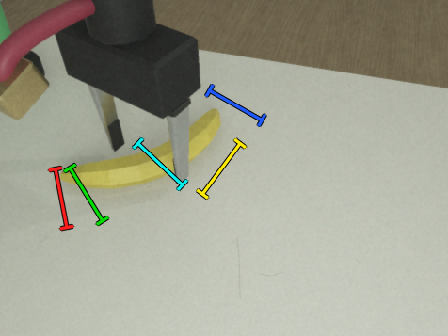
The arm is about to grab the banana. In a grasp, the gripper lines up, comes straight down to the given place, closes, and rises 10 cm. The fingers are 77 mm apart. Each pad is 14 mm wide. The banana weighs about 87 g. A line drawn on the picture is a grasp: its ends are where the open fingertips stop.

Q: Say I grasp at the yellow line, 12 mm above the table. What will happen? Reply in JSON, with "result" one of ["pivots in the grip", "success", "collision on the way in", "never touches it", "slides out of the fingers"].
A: {"result": "never touches it"}
